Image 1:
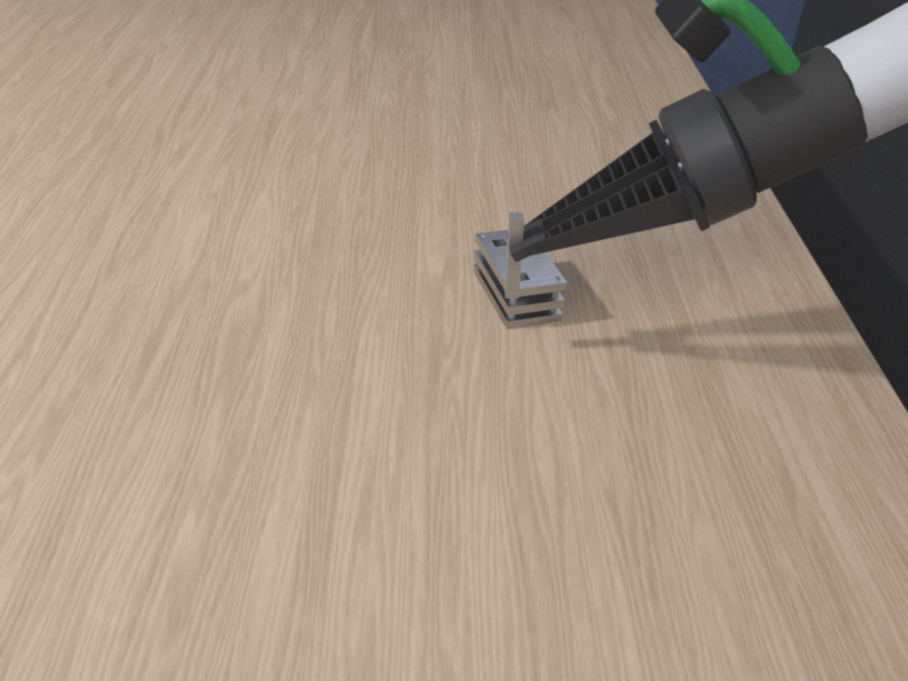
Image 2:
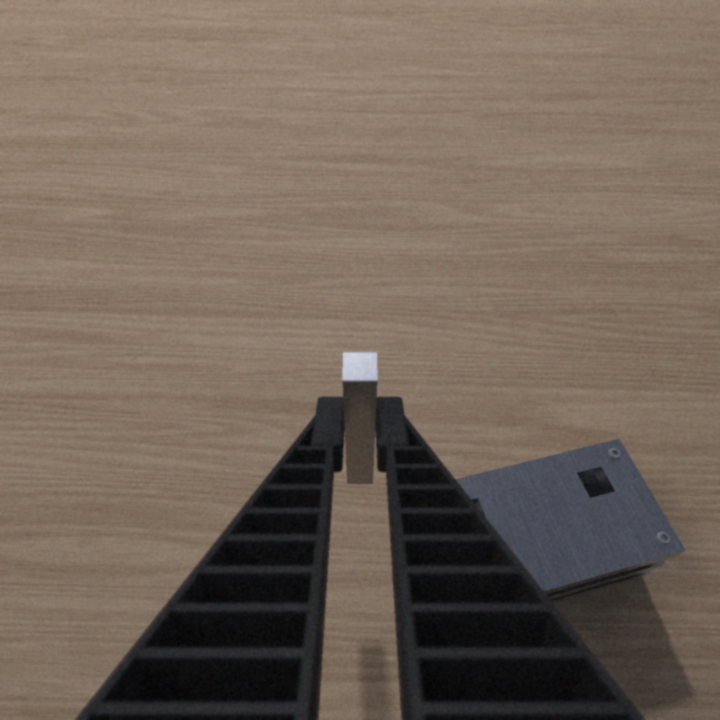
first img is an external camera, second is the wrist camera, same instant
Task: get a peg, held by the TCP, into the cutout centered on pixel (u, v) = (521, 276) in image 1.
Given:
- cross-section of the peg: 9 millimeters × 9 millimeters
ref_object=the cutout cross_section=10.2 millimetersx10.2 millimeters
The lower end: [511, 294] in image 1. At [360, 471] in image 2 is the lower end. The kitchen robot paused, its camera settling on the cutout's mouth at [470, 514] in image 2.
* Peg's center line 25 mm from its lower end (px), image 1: [513, 264]
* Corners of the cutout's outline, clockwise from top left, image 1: [512, 273], [525, 272], [530, 279], [517, 281]
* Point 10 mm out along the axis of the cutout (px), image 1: [522, 265]
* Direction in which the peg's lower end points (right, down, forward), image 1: [-0.02, 0.80, 0.60]
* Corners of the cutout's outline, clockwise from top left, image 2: [451, 504], [478, 497], [488, 524], [461, 531]
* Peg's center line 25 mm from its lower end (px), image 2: [360, 436]
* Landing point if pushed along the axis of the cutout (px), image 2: [360, 483]
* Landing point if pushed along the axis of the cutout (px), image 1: [510, 307]
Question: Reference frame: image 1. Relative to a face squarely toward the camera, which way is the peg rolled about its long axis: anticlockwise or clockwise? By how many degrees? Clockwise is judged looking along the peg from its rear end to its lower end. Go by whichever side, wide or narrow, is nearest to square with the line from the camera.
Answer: Can't tell exactly from this view: probably between 18° clockwise and 17° anticlockwise. I'd look again from closer, or from another side.
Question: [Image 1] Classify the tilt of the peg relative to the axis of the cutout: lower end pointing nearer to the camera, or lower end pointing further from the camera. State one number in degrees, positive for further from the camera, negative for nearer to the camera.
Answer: 0
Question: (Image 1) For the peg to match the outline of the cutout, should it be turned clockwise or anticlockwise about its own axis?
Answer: Anticlockwise
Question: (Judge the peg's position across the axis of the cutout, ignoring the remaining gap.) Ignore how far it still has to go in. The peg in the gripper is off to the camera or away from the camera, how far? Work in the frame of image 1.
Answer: To the camera, 40 mm.
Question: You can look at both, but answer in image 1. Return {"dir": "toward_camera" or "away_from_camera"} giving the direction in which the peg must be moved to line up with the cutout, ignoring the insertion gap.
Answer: {"dir": "away_from_camera"}
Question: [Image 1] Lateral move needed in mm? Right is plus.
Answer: 6 mm
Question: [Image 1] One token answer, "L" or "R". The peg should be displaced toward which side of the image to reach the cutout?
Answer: R
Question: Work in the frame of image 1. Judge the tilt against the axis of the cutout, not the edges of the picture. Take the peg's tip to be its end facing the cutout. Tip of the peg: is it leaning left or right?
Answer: Right.
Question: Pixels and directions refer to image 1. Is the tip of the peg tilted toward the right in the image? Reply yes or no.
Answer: yes
